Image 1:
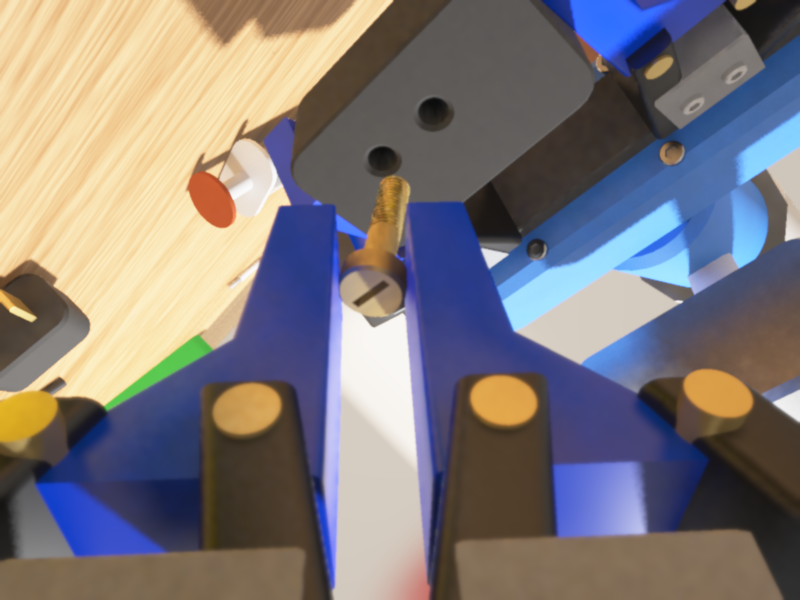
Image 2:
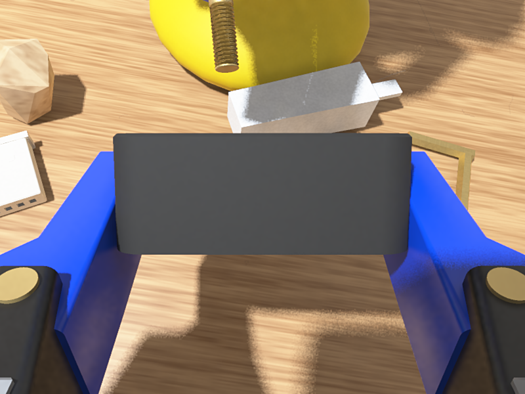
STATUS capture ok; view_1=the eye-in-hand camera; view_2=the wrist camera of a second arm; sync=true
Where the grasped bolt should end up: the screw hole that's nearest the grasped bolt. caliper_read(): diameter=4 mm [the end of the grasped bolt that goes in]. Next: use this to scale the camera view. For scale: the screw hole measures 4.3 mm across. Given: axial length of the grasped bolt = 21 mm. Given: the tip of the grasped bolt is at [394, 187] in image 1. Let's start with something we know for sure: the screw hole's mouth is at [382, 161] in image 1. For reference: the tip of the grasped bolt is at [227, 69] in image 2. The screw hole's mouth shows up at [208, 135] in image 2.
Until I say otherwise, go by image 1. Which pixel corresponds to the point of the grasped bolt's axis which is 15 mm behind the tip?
[378, 261]

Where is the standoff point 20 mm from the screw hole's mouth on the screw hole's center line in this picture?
[386, 252]

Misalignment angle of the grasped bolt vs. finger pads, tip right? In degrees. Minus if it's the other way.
+10

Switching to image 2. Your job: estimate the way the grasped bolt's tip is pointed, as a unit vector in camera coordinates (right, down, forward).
[0.09, 1.00, -0.02]

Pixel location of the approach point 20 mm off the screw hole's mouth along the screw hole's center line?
[207, 4]

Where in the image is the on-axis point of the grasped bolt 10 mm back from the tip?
[221, 7]

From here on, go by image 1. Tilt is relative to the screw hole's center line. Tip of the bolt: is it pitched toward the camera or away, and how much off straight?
Away, 2°

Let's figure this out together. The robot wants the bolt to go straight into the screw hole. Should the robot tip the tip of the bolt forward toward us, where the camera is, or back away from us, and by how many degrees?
Forward toward us, 2 degrees.

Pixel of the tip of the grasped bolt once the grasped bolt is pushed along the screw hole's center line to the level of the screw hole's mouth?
[392, 144]

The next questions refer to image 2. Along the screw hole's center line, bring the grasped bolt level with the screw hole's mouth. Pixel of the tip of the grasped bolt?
[227, 135]

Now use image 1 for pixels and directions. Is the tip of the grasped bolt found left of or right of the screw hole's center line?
Right

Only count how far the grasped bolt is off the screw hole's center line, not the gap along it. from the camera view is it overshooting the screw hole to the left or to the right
to the right

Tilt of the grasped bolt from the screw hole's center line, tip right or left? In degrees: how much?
9° right

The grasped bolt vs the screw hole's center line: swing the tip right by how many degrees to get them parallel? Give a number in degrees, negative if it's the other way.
-9

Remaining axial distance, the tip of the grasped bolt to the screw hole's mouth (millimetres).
10.4 mm

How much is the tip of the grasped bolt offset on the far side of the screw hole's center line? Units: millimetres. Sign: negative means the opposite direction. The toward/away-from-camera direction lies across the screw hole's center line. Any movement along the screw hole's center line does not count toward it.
-2.7

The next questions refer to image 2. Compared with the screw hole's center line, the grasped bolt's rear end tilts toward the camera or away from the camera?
Away

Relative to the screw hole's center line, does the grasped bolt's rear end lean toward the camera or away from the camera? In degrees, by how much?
9° away
